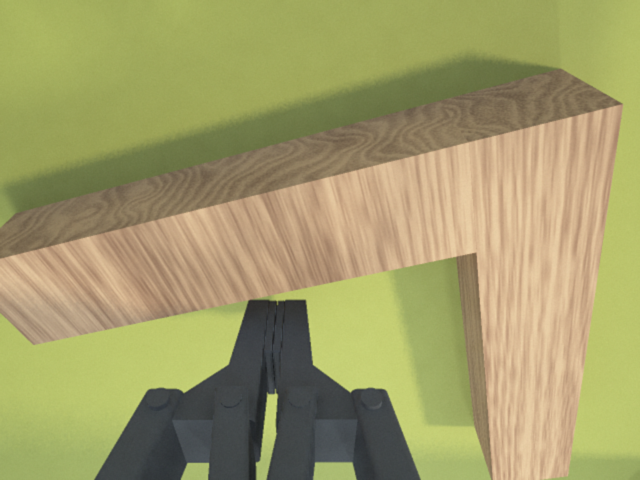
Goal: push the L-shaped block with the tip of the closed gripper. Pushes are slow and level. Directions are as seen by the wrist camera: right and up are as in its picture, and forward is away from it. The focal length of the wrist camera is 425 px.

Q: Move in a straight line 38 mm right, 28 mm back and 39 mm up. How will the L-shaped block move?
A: It slides, and turns clockwise by about 20° (seen from above).
